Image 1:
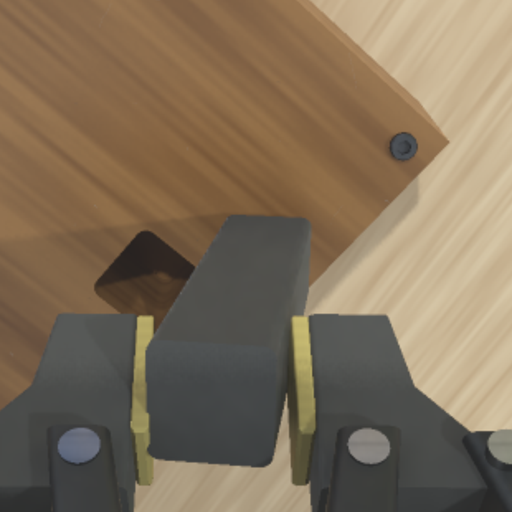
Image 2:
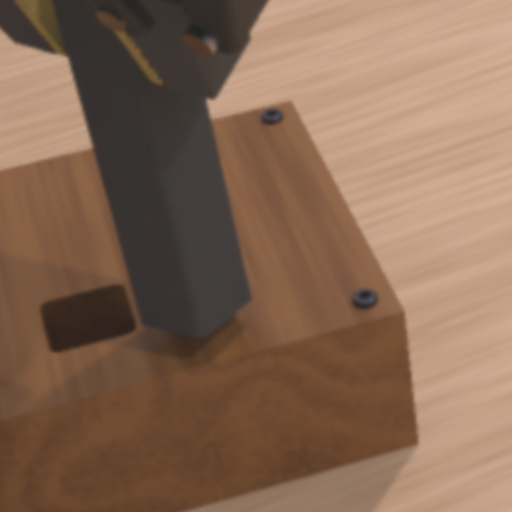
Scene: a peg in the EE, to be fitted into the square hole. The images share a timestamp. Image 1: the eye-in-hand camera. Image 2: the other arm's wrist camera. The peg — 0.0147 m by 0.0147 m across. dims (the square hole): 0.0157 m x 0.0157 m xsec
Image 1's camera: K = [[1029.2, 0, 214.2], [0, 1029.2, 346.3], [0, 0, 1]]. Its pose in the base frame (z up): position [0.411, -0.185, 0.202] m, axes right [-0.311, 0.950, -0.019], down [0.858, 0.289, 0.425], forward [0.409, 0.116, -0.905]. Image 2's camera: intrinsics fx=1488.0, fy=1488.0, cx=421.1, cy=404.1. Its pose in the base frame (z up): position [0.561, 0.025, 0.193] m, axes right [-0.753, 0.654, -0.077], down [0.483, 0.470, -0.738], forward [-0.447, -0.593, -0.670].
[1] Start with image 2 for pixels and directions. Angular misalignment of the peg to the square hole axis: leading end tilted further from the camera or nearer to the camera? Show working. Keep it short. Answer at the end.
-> If it were straight, the peg would be seen about 53° from end-on
It's seen about 62° from end-on
Its tail end leans 62 - 53 = 9° further from the camera, so its leading end points nearer to the camera
=> nearer
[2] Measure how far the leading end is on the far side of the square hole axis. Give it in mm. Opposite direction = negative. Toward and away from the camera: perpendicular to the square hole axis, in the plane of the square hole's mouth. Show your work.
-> Image 2: leading end at (196, 310), square hole at (87, 317)
Image 1: leading end at (267, 258), square hole at (151, 285)
Let g be the gap along the axis, d the offset away from image 2's camera, and s the offset to the right in image 2
s ≈ 18.6 mm
In image 2 it looks -3.7 mm out along the axis: 0.8 g + 0.59 d - 0.03 s = -3.7
In image 1 it looks 18.5 mm across the axis (right is positive): -0.86 d + 0.5 s = 18.5
Solving: g = 4.0 mm, d = -10.7 mm
=> -10.7
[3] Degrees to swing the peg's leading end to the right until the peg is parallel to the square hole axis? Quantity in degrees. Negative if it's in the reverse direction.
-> -1
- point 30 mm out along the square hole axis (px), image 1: (136, 358)
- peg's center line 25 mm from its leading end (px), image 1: (250, 300)
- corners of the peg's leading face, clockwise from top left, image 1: (225, 214), (311, 218), (308, 301), (223, 296)
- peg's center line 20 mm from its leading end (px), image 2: (170, 206)
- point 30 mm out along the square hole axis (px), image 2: (46, 175)
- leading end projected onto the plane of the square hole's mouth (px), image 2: (200, 327)
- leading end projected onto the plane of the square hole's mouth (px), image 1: (266, 250)
